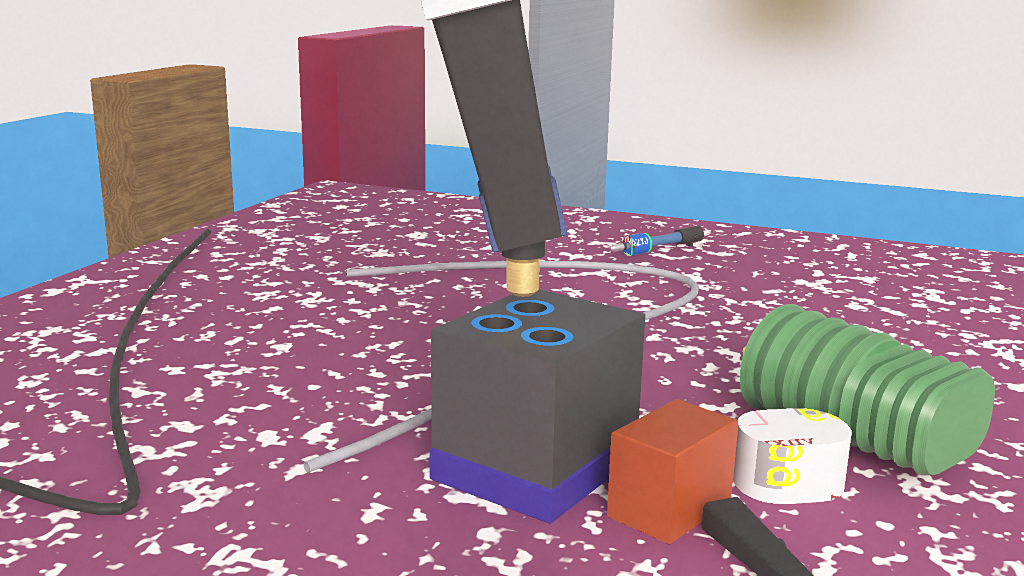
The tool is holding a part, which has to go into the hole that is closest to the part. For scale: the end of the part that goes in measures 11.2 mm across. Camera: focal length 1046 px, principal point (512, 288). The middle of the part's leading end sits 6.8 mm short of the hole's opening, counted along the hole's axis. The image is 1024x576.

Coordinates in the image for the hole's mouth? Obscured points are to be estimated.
(530, 307)

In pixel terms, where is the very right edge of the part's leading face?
(533, 293)

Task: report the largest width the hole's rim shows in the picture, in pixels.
34 px

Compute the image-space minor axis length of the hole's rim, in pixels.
11 px

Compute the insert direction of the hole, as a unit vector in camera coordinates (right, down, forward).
[-0.02, 0.95, 0.31]

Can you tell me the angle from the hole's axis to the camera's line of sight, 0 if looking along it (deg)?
71 degrees

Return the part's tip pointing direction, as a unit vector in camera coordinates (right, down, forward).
[-0.01, 0.95, 0.30]

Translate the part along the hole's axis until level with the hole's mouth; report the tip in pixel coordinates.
(522, 311)

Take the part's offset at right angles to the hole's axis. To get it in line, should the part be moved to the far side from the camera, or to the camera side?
To the far side from the camera, 4.6 mm.

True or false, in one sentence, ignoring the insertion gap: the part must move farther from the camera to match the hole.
True, it must move farther from the camera.

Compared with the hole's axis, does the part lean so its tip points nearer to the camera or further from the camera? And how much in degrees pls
0 degrees
